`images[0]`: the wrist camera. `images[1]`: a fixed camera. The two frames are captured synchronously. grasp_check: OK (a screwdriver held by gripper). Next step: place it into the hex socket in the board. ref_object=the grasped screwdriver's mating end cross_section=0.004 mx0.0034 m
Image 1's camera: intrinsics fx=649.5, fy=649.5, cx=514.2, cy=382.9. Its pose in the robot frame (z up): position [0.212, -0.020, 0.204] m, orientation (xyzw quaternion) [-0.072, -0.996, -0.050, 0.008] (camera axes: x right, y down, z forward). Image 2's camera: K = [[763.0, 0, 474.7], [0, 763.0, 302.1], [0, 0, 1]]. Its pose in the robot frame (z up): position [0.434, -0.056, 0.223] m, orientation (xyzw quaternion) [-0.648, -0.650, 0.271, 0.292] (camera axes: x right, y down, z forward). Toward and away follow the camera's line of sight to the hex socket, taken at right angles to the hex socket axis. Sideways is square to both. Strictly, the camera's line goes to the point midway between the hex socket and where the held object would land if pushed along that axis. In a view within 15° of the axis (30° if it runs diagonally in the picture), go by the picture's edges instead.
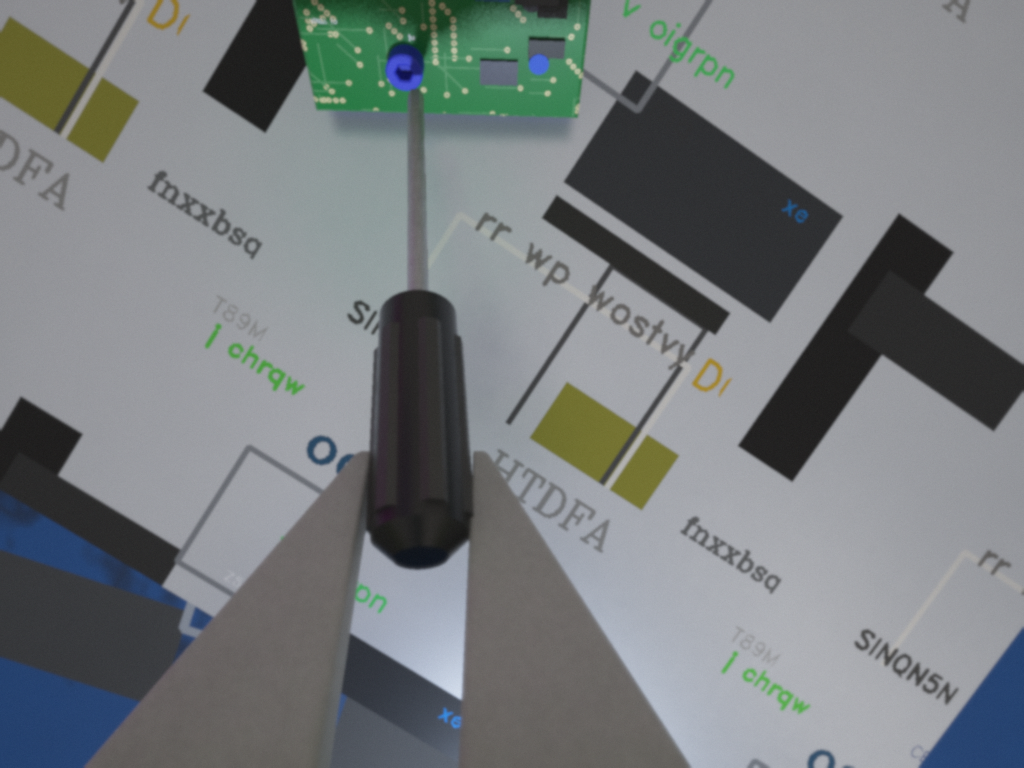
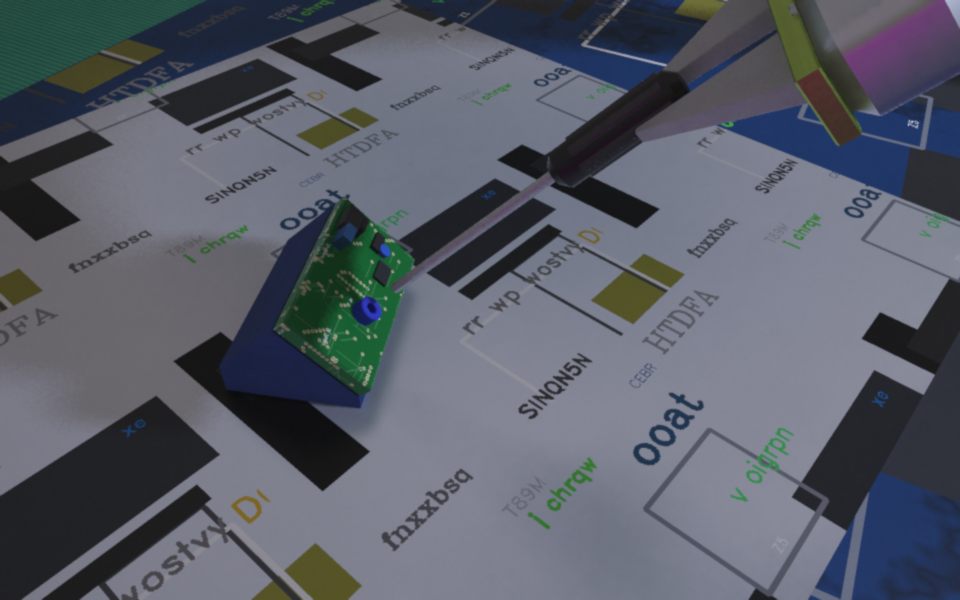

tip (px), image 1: (415, 94)

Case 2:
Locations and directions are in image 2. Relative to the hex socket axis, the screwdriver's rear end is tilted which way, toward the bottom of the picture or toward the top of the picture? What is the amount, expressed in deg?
up, 2.4°

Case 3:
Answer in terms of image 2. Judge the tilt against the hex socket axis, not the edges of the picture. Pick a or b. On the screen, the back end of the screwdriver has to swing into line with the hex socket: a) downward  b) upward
a

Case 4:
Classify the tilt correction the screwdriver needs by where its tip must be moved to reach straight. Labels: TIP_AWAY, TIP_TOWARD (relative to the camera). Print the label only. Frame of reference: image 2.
TIP_AWAY

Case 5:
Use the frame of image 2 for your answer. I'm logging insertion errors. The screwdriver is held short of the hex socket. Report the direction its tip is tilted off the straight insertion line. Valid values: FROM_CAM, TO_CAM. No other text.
TO_CAM
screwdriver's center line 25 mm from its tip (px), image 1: (416, 150)
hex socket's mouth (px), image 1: (404, 73)
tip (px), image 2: (394, 288)

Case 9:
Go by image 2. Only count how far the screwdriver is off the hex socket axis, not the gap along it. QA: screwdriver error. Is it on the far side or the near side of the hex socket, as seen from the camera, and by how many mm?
Far side, 3.7 mm

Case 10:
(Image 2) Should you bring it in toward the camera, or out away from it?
In toward the camera
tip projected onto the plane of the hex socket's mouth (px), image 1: (419, 74)
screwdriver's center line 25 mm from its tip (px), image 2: (442, 254)
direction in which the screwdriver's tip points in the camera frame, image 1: [-0.10, -0.78, 0.62]
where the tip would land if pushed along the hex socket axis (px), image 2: (375, 300)
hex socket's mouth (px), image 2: (372, 307)
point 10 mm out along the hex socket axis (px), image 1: (399, 92)
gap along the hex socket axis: 10.5 mm

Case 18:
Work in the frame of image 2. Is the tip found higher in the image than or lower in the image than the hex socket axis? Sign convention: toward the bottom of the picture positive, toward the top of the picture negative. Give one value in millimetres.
-1.5

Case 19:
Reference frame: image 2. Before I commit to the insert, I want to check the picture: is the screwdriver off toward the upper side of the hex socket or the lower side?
It's off toward the upper side in the picture.
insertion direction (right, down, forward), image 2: [-0.73, 0.42, 0.54]
